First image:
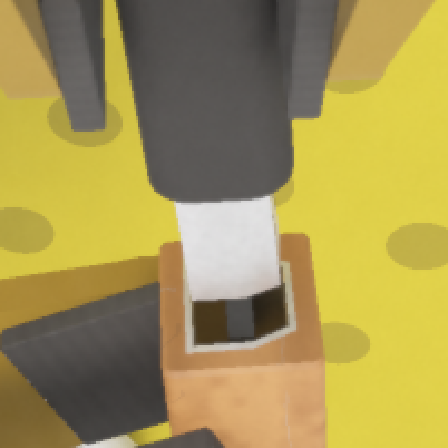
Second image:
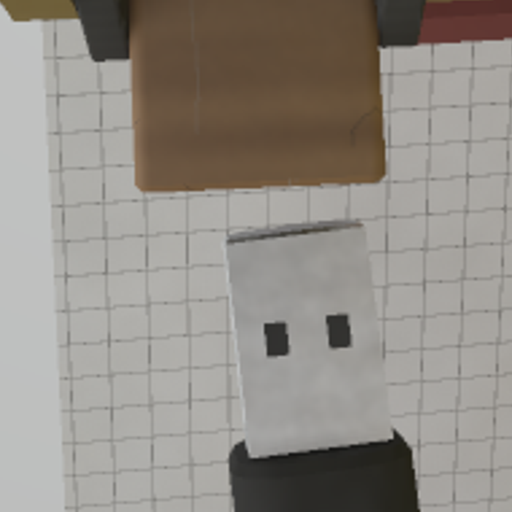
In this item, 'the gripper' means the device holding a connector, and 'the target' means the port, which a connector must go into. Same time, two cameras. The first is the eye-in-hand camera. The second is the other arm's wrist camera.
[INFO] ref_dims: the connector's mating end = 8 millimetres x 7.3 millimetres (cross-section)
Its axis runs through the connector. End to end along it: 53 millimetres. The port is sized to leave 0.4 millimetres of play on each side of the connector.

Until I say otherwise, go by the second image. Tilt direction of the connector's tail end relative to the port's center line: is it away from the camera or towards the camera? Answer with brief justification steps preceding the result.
Tip at [289, 228]
10 mm back along its center line: [311, 406]
If it were straight, that would be at [298, 405]
The difference has a component of 1.7 px towards the camera
At about 3.49 px/mm, that's 1.7 / 3.49 = 0.5 mm
Its tail end leans asin(0.5 / 10) = 3° that way, so its tip points away from the camera
Answer: towards
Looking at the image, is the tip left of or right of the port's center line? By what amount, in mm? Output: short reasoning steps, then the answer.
Tip at [289, 228], port at [260, 179]
Gap along the axis ≈ 2.8 mm
Pushed straight in, it lands at [287, 178]
Its miss has a component of 26.3 px right
Scale that way ≈ 17.0 px/mm
Offset = 26.3 / 17.0 = 1.5 mm
Answer: 1.5 mm right
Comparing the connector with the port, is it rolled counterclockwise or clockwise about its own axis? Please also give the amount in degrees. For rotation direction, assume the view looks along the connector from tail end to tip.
4° clockwise
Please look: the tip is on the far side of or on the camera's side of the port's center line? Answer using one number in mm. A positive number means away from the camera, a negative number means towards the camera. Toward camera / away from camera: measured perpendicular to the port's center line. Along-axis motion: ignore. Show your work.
The second image: tip at [289, 228], port at [260, 179]
The first image: tip at [236, 263], port at [238, 299]
Let g be the gap along the axis, d the offset away from the second image's camera, and s the offset to the right in the second image
s ≈ 1.5 mm
In the second image it looks 2.8 mm out along the axis: 1.0 g - 0.07 d = 2.8
In the first image it looks 0.1 mm across the axis (right is positive): 1.0 d - 0.01 s = 0.1
Solving: g = 2.8 mm, d = 0.1 mm
Answer: 0.1
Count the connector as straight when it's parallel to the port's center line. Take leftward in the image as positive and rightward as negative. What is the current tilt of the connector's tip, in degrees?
4°
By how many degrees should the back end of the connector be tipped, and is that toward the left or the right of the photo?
4°, toward the left.
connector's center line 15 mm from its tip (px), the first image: [217, 131]
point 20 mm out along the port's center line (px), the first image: [226, 136]
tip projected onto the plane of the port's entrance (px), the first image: [238, 284]
